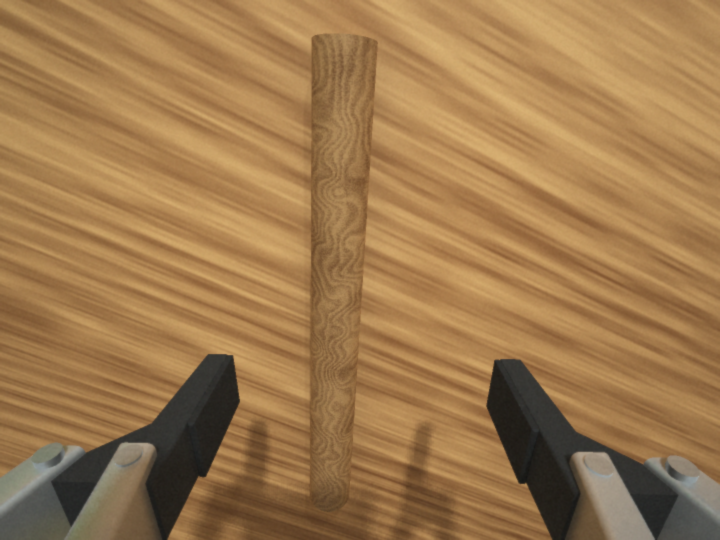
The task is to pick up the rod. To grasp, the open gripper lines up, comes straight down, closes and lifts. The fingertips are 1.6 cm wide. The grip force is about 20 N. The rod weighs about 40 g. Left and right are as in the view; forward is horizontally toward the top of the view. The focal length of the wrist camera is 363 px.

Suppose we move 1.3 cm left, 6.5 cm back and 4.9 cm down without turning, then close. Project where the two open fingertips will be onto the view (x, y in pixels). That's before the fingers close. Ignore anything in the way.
(261, 420) and (411, 423)

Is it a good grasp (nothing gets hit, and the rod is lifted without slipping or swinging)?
Yes
